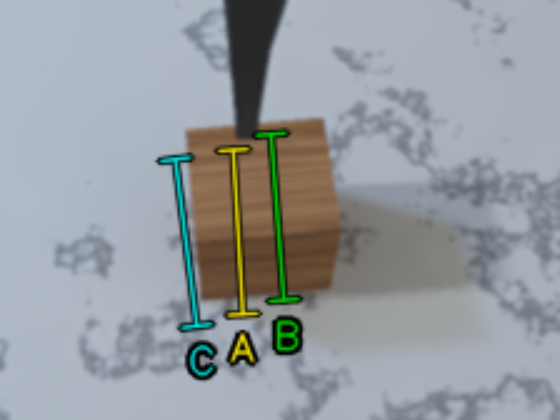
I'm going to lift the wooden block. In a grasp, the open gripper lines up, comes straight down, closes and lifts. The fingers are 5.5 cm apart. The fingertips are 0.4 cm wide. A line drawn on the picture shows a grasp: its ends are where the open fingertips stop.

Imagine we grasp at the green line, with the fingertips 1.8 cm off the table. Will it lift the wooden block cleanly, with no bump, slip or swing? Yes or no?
Yes
